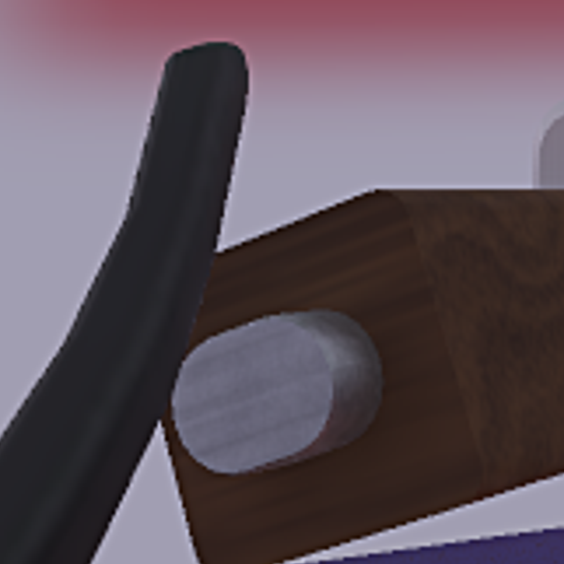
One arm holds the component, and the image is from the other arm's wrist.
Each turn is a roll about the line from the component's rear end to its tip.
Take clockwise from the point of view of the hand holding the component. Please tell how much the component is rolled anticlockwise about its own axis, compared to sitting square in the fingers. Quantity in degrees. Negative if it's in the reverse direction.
-19

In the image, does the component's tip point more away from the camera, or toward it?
toward

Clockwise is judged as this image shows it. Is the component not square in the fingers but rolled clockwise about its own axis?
no

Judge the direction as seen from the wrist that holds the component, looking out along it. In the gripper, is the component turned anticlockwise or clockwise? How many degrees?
19 degrees clockwise

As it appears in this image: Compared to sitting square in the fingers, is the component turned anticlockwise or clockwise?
anticlockwise
